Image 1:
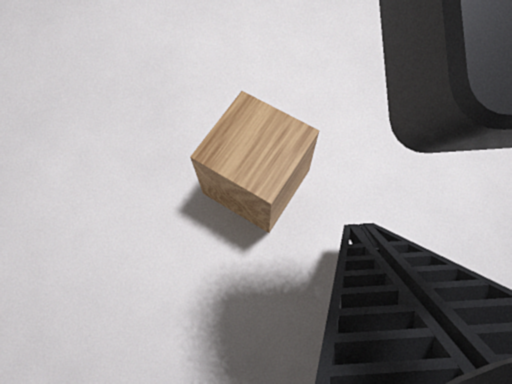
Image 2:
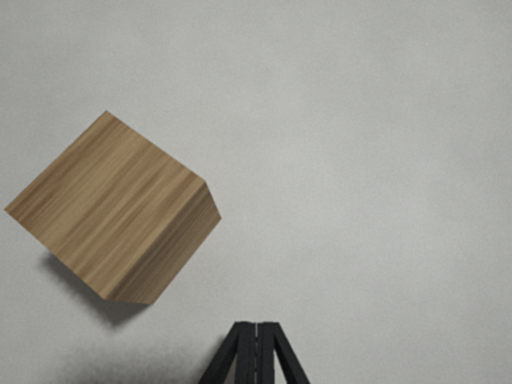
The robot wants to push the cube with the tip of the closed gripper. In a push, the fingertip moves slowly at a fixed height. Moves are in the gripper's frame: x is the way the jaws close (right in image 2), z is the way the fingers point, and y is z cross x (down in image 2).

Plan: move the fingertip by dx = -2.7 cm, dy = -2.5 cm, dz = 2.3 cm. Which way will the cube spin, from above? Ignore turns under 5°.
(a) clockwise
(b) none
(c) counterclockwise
c

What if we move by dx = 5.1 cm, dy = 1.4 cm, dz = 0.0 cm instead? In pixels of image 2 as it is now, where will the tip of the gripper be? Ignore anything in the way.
(423, 366)

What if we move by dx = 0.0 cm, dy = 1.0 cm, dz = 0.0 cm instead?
(256, 352)
